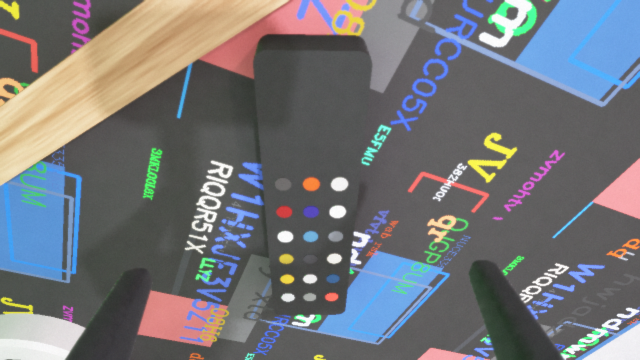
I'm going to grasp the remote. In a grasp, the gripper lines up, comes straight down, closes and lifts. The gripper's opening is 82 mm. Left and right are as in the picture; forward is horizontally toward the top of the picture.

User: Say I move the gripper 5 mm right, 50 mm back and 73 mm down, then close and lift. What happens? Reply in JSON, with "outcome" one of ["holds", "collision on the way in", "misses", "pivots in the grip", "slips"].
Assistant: {"outcome": "holds"}

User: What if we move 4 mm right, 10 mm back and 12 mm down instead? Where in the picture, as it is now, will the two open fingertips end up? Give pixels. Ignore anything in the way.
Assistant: [187, 263] and [462, 257]

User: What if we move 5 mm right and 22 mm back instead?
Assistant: [186, 323] and [468, 316]

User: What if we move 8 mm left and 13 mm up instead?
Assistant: [98, 323] and [456, 314]

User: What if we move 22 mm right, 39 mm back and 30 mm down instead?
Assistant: [262, 275] and [478, 270]

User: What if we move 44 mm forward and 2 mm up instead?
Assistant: [82, 130] and [529, 123]

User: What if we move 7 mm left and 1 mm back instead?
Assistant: [122, 278] and [441, 271]

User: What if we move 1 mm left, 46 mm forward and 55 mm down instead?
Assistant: [163, 22] and [443, 20]
